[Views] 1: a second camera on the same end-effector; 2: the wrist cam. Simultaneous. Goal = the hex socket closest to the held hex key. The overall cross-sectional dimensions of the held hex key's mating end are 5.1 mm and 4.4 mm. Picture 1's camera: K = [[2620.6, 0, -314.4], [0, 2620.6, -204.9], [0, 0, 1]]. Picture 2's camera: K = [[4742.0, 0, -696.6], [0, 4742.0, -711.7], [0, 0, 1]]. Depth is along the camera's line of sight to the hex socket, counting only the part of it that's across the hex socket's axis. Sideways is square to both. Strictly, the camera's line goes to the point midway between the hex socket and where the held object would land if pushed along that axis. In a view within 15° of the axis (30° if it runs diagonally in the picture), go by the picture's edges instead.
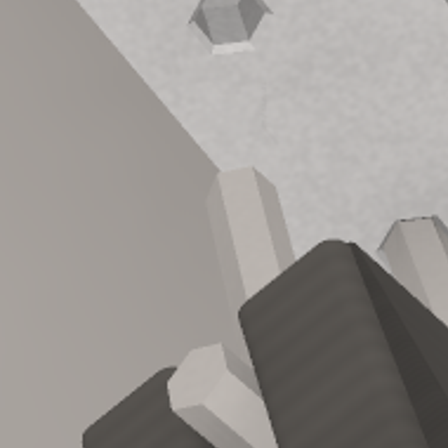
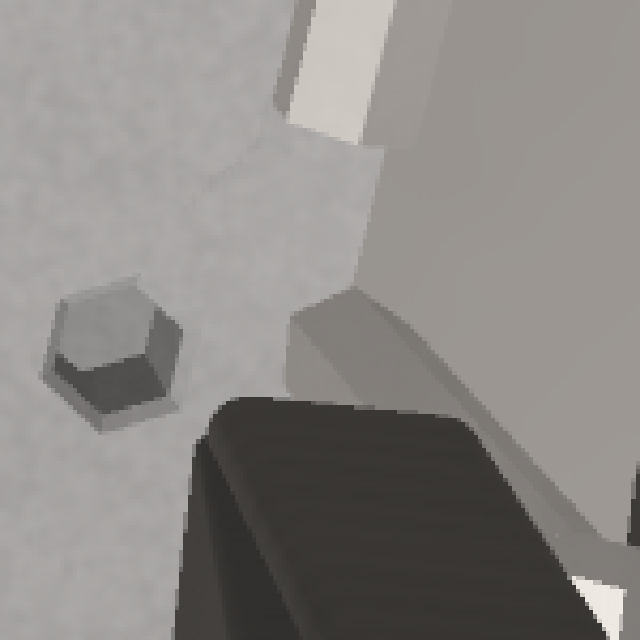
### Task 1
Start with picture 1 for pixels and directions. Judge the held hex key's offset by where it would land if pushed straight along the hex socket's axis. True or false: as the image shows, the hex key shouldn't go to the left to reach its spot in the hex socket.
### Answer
True
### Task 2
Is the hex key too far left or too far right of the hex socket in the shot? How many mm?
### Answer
Left, 3.1 mm
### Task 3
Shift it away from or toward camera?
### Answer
Toward
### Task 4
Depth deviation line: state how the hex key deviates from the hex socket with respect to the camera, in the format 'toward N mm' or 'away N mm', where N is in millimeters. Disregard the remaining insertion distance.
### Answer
away 6.5 mm
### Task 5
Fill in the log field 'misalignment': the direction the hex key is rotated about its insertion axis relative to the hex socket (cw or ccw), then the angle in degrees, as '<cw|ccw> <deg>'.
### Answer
ccw 7
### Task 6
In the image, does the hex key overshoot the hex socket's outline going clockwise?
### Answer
No.
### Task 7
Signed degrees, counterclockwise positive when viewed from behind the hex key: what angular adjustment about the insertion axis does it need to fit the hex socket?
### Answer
-7
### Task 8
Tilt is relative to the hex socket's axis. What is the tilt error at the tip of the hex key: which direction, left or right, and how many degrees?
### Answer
Right, 2°
